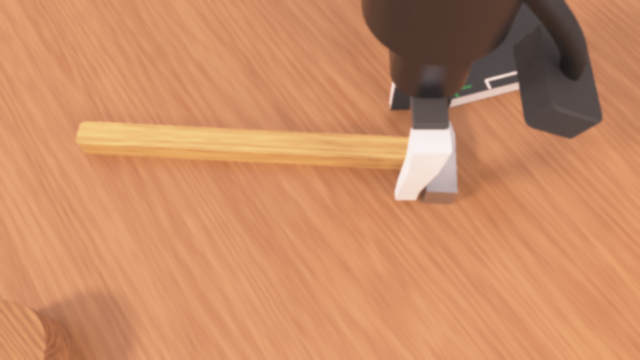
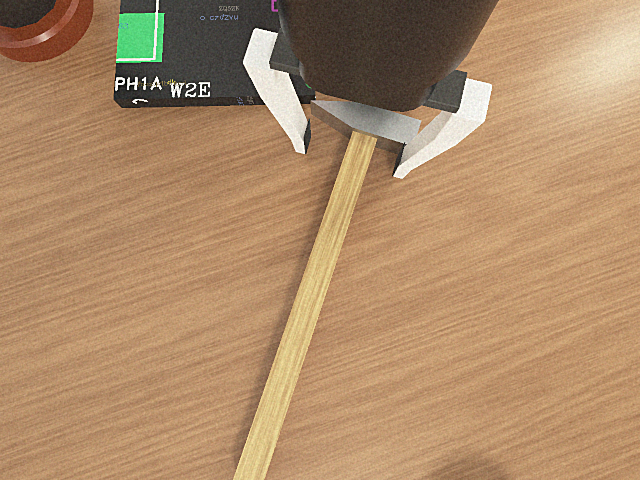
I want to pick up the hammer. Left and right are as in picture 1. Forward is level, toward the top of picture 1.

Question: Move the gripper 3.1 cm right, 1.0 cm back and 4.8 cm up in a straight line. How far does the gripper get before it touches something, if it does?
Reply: About 1.0 cm
